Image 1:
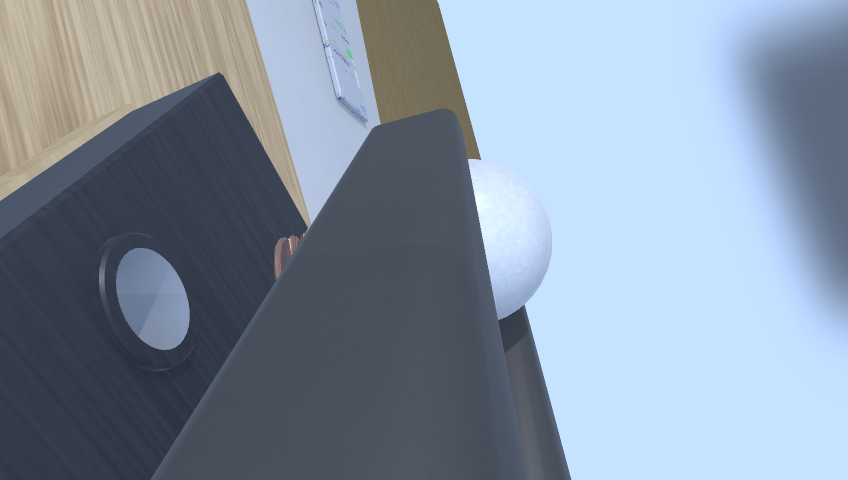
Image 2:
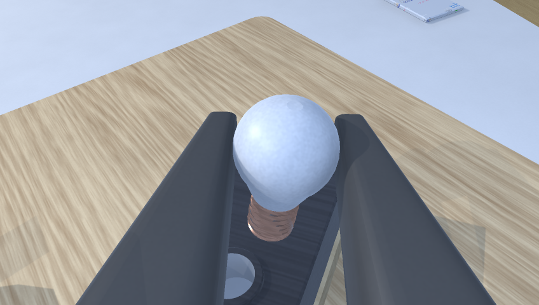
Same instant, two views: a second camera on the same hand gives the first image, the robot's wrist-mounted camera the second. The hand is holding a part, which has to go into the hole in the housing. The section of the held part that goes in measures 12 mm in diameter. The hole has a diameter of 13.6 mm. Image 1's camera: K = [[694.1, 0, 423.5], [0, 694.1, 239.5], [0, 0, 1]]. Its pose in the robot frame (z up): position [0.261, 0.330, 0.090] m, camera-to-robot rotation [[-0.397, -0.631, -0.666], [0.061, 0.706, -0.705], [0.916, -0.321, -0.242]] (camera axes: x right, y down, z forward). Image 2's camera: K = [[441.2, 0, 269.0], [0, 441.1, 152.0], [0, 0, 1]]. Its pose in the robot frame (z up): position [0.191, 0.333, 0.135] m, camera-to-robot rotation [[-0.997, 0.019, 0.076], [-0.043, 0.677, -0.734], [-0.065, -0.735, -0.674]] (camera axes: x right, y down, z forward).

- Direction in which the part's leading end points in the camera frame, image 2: [-0.13, 0.73, 0.67]
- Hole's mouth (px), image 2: (229, 275)
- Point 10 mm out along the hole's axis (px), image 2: (223, 252)
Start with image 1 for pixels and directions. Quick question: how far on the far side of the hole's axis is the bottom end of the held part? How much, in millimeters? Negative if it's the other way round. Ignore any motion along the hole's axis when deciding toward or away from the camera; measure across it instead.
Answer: 13.0
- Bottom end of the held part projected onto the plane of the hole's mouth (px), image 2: (272, 251)
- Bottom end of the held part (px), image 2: (270, 223)
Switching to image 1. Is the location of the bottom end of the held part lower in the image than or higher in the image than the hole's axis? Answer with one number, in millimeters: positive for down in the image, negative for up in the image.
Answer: 3.5
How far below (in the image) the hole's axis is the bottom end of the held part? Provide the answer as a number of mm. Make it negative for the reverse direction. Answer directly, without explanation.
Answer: 3.5
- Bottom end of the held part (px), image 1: (288, 278)
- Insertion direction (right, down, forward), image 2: [0.07, 0.74, 0.67]
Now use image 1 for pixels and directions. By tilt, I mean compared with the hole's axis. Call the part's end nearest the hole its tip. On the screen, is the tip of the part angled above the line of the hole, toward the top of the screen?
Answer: Yes
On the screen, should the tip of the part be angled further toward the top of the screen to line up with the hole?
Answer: No
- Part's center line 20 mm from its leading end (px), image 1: (425, 250)
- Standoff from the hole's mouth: 12.0 mm
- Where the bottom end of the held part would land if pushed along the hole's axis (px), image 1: (216, 303)
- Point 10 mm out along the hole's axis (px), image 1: (221, 274)
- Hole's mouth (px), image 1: (155, 298)
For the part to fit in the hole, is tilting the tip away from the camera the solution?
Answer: Yes
